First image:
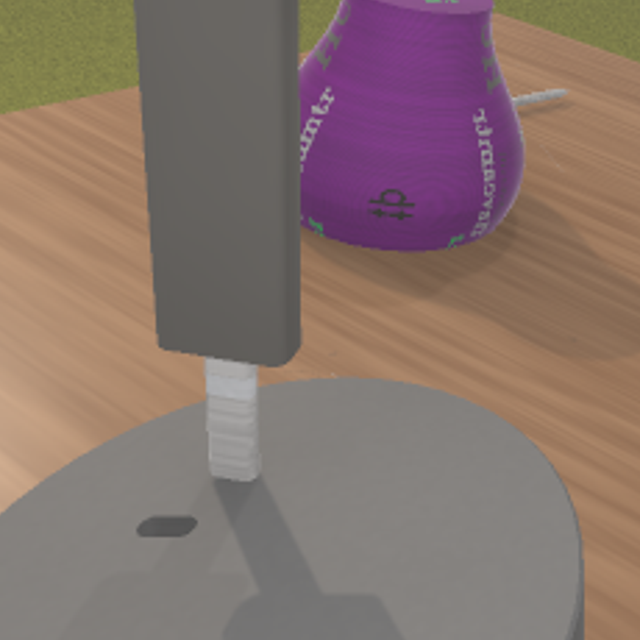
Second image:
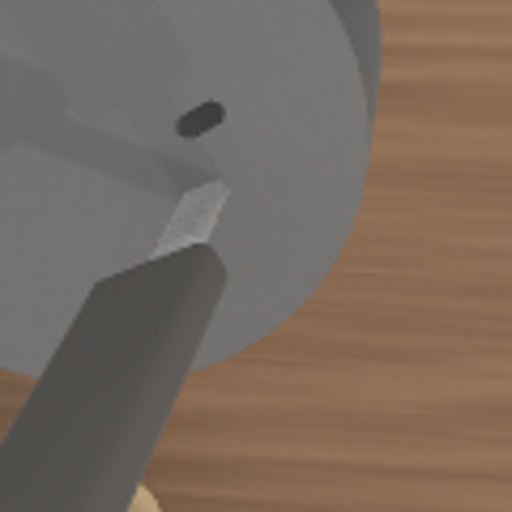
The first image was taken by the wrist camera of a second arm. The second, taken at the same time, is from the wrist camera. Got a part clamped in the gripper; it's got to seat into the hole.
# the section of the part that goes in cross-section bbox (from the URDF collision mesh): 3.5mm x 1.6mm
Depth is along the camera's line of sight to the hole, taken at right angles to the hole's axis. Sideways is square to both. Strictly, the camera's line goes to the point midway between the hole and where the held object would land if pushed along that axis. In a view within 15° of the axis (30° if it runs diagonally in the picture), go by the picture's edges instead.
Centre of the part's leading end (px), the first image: [235, 471]
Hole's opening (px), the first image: [167, 526]
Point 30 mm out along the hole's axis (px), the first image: [85, 100]
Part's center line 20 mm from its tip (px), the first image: [225, 222]
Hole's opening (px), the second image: [200, 120]
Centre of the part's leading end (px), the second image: [206, 194]
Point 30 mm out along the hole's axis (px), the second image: [87, 386]
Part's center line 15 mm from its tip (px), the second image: [139, 325]
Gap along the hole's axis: 0 mm
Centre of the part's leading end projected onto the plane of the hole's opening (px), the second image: [207, 192]
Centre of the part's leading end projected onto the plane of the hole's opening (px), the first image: [235, 475]

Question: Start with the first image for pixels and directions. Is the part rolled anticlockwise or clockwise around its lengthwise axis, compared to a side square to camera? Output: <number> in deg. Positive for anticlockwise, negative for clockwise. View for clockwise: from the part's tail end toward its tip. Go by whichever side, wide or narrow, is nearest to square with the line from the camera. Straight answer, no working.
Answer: -28

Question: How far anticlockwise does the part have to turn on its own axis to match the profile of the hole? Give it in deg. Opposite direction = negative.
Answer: 6

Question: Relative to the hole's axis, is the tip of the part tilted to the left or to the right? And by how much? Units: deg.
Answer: Left, 5 deg

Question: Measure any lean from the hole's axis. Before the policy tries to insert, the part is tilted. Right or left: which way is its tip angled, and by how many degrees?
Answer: Left, 5 degrees

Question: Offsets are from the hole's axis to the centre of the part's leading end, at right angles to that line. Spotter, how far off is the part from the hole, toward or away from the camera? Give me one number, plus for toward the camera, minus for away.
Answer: -3 mm

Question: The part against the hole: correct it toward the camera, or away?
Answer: toward the camera

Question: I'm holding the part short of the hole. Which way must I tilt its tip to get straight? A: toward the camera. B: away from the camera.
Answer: A

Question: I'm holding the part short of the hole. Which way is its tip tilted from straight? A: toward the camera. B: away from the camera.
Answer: B

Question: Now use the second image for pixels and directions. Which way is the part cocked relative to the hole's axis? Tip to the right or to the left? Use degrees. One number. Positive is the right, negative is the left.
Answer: 4

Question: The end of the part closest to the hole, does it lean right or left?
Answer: It leans right.
